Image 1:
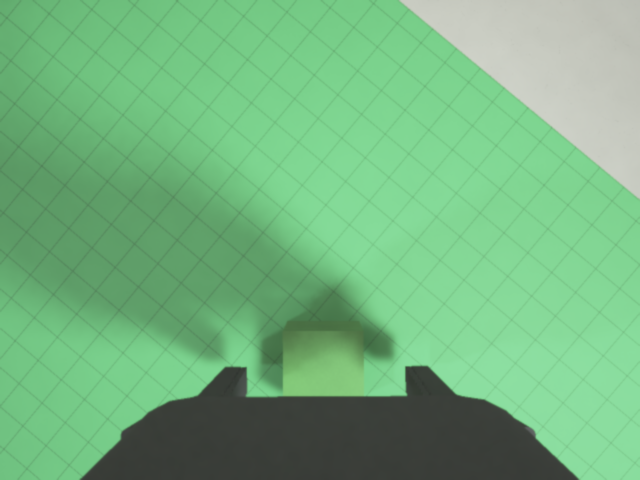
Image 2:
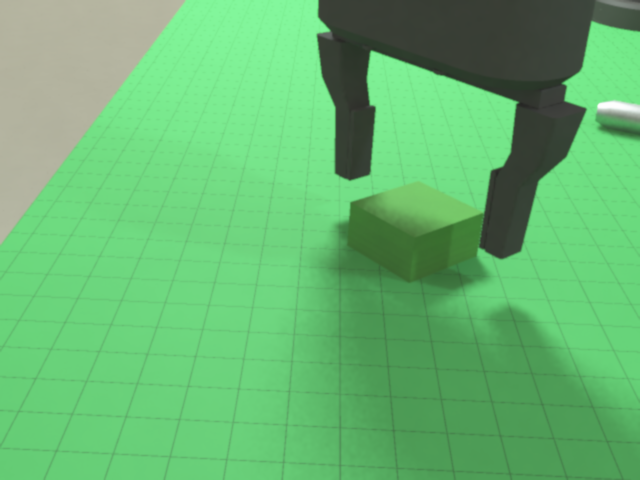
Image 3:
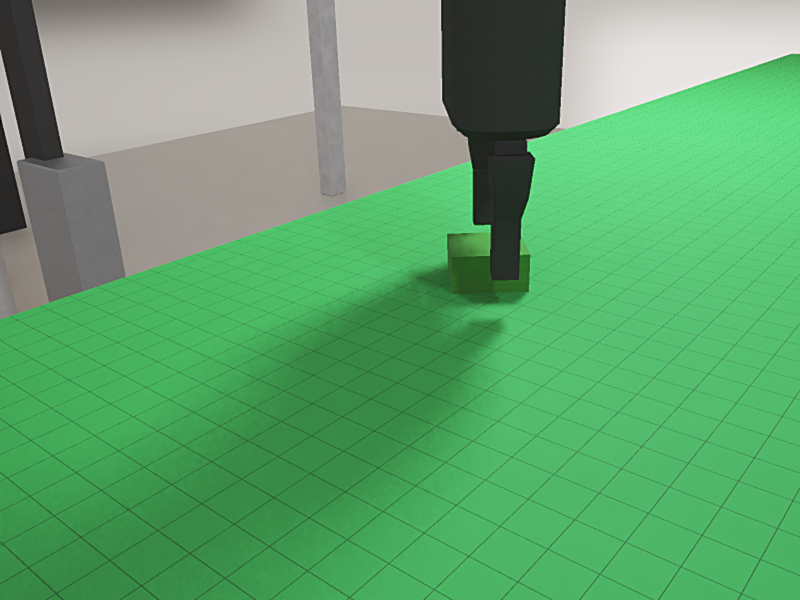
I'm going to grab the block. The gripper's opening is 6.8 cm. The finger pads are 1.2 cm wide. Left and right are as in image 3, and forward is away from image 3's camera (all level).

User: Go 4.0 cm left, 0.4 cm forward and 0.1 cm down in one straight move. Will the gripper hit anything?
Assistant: No
